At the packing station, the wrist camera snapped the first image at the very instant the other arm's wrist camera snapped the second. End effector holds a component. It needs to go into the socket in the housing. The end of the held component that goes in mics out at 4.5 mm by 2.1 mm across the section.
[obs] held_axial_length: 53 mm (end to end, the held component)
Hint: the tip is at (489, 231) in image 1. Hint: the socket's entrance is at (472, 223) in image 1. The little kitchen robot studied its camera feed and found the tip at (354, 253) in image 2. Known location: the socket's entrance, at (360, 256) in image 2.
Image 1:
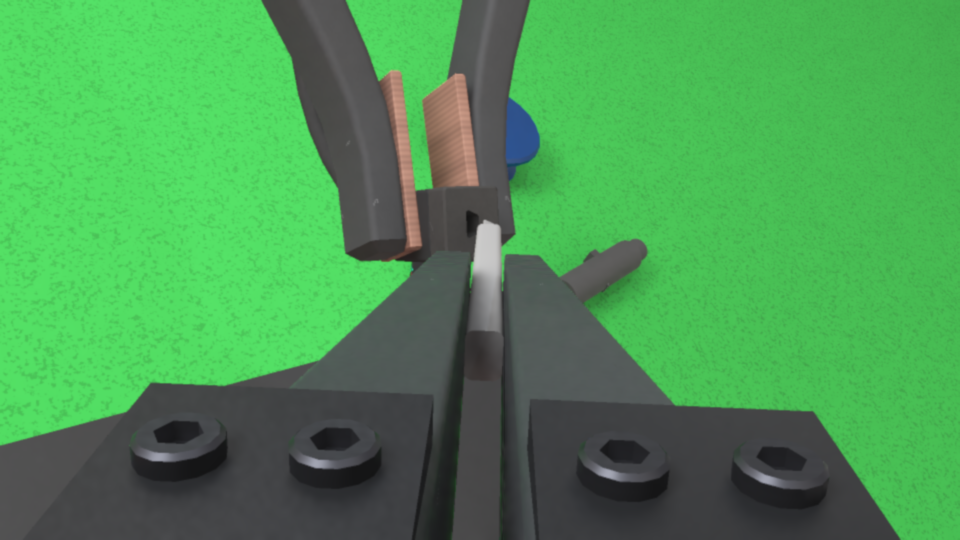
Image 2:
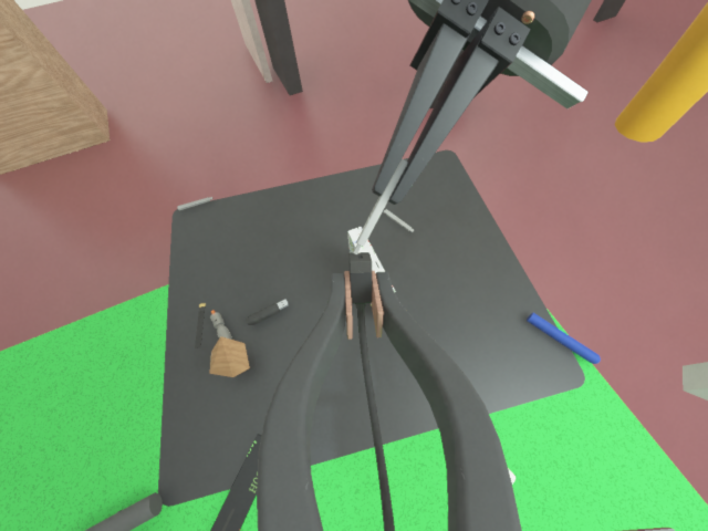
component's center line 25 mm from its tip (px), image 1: (487, 278)
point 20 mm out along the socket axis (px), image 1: (531, 221)
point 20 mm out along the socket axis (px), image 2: (359, 218)
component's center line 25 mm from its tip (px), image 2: (377, 210)
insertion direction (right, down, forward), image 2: [0.02, 0.93, 0.38]
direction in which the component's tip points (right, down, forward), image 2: [-0.47, 0.88, 0.02]
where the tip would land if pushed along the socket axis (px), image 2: (354, 255)
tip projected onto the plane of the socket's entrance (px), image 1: (485, 231)

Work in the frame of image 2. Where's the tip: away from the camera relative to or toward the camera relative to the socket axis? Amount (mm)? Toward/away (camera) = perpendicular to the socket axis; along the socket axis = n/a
1 mm away

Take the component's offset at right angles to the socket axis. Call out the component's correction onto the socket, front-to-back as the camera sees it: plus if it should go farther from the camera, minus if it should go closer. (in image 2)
-1 mm

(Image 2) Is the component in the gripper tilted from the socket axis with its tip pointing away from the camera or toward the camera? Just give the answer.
toward

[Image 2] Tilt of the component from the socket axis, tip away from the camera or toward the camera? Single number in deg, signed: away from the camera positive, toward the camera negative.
-21

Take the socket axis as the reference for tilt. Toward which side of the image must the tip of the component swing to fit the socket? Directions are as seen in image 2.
Right

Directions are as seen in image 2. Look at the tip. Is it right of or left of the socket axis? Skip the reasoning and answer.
left

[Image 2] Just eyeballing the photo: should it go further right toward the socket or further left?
It should go further right.

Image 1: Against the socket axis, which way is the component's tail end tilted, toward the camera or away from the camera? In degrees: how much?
31° toward
